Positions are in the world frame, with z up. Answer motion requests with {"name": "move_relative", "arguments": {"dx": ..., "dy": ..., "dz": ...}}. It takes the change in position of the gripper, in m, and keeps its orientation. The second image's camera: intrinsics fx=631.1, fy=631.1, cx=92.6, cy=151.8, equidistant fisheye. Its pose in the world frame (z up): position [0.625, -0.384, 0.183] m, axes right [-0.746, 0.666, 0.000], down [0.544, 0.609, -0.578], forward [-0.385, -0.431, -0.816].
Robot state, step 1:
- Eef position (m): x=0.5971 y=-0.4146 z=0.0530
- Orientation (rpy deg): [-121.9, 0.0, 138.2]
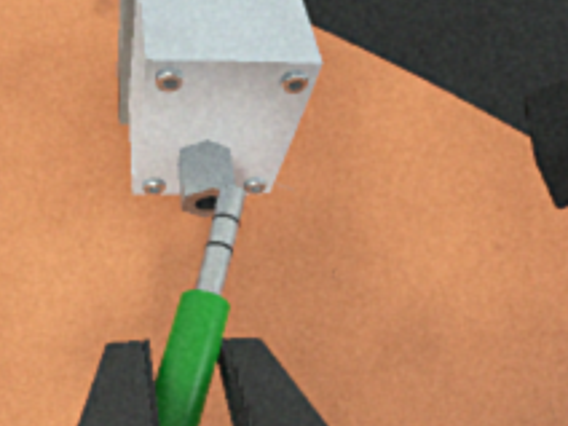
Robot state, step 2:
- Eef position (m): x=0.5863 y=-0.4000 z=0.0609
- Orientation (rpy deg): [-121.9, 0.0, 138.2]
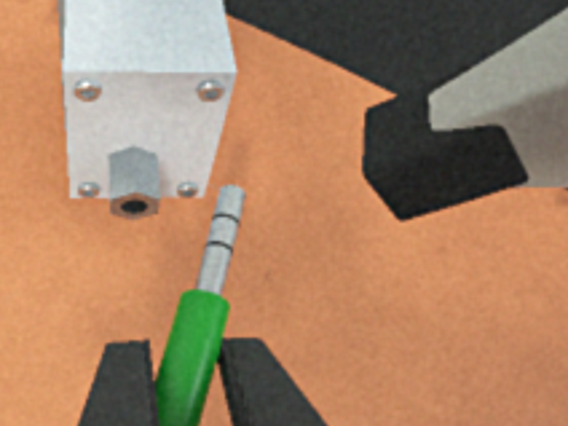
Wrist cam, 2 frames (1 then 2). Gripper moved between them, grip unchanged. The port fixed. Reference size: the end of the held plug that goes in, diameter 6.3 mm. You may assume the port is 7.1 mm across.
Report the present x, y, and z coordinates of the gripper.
x=0.5863 y=-0.4000 z=0.0609

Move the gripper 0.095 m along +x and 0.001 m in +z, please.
{"name": "move_relative", "arguments": {"dx": 0.0950, "dy": 0.0000, "dz": 0.0010}}
